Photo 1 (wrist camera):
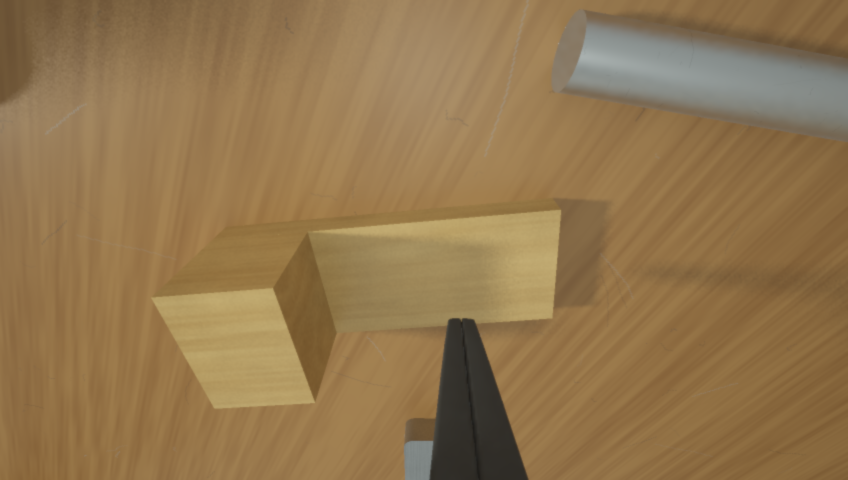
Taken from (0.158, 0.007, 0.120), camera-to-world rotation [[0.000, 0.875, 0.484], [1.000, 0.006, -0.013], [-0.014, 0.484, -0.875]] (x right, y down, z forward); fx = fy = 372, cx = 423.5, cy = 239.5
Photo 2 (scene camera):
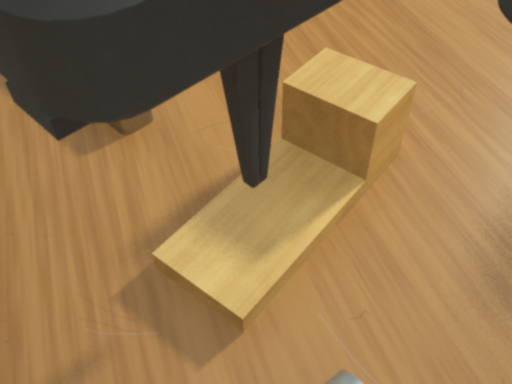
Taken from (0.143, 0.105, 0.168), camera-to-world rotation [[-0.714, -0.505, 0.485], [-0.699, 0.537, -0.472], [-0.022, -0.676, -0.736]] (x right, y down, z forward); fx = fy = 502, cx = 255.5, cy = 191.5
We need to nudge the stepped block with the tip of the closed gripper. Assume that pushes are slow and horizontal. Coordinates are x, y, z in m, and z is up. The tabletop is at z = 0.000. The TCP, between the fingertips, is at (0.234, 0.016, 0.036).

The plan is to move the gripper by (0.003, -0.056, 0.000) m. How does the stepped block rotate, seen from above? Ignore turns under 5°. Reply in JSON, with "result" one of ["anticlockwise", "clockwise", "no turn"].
{"result": "no turn"}
